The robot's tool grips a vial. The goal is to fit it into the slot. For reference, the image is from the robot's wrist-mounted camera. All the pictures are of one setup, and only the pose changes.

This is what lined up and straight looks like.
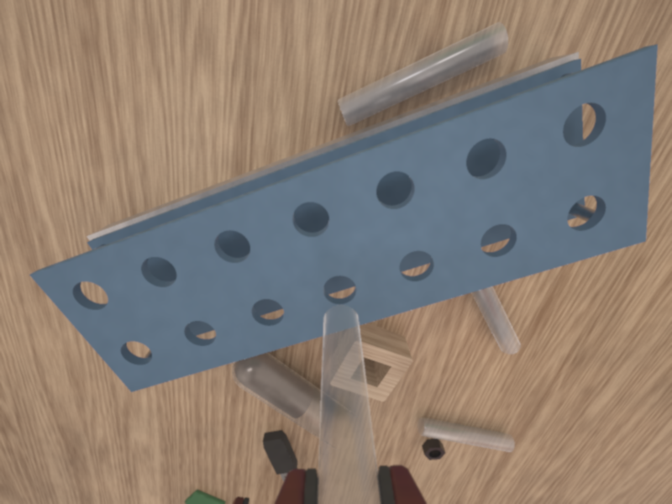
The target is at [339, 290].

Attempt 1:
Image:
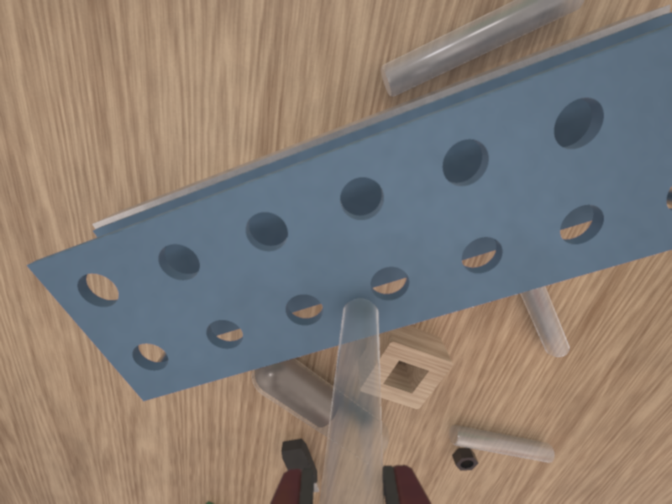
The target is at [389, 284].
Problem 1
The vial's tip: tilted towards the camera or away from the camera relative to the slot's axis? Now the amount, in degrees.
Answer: 2° towards
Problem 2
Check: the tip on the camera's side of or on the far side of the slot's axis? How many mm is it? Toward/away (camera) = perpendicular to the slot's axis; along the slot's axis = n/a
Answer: 5.5 mm to the far side
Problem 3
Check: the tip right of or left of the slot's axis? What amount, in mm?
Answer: 10.5 mm left
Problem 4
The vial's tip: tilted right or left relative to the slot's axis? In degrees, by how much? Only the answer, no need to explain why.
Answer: 7° right
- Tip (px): [360, 311]

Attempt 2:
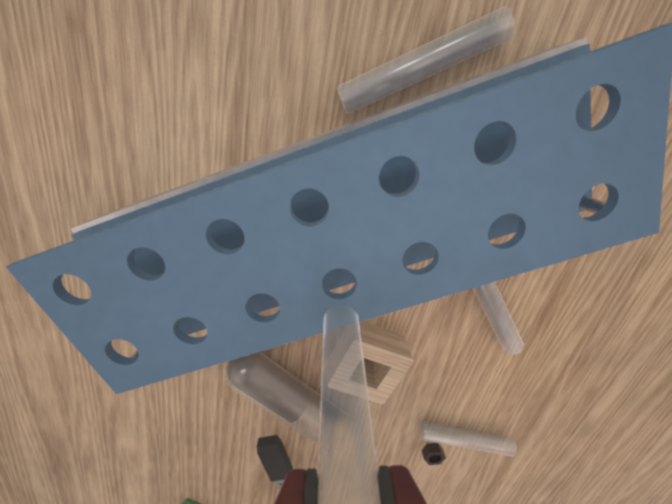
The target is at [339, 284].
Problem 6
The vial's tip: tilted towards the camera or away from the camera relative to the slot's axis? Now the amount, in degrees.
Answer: 1° towards
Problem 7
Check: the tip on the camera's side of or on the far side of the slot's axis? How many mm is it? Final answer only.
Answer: 5.4 mm to the far side
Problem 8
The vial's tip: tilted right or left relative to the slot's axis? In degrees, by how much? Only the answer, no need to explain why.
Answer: 1° right
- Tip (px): [341, 317]
